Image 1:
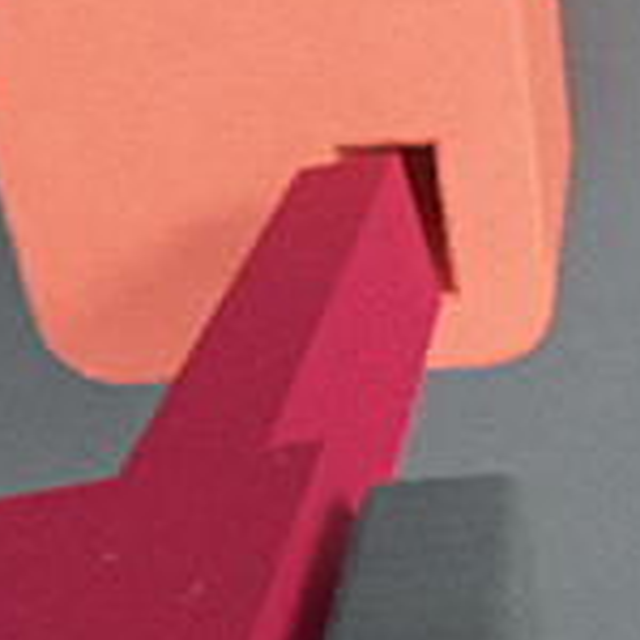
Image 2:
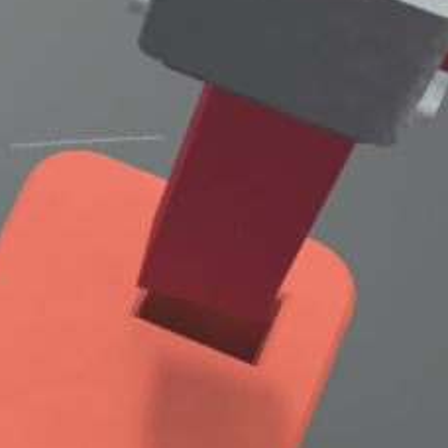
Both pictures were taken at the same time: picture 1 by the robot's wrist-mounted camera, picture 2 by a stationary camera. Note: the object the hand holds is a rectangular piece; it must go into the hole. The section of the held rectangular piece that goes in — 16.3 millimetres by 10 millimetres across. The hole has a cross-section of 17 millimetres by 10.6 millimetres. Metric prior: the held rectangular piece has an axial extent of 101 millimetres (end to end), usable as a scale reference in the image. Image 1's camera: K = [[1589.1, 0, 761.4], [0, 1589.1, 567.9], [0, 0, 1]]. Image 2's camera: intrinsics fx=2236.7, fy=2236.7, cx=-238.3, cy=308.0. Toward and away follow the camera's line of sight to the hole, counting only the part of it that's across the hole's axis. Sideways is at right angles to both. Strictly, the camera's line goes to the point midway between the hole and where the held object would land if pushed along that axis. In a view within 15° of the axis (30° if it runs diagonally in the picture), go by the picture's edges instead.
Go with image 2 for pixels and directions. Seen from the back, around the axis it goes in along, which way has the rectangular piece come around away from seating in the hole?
Counterclockwise
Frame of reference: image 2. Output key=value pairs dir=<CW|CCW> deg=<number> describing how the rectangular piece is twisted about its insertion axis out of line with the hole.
dir=CCW deg=8.3
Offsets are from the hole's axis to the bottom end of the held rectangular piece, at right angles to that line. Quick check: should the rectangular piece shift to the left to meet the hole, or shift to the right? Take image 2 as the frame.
It should shift to the right.
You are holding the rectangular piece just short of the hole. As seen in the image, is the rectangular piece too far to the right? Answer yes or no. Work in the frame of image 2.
No
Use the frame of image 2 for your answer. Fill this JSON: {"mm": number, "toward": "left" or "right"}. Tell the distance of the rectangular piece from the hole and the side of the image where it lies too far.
{"mm": 2, "toward": "left"}
